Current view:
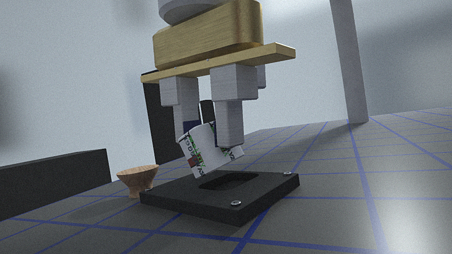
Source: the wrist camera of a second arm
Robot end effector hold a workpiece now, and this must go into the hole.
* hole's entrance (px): (229, 180)
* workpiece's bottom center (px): (221, 167)
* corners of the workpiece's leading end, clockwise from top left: (195, 180), (225, 164), (245, 154), (216, 169)
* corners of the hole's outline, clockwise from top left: (193, 187), (231, 172), (263, 173), (226, 191)
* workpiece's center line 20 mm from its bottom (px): (209, 143)
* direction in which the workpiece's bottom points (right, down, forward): [0.44, 0.89, -0.13]
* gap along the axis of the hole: 11.5 mm
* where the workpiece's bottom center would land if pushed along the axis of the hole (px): (223, 182)
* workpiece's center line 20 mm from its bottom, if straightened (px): (217, 140)

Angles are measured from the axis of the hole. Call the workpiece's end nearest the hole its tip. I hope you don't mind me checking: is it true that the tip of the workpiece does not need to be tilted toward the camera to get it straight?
Yes

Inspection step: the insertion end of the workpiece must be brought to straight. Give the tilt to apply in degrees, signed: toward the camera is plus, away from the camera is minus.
-10°

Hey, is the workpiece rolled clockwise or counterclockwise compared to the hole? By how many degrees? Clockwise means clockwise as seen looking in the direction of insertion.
1° counterclockwise

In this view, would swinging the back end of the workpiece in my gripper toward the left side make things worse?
Yes

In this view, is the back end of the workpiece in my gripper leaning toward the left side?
Yes

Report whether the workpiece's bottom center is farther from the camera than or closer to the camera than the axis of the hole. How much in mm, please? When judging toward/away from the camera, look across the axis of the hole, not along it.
Hard to tell from this view: probably between 12.0 mm closer and 1.0 mm farther. A closer look or another angle would help.
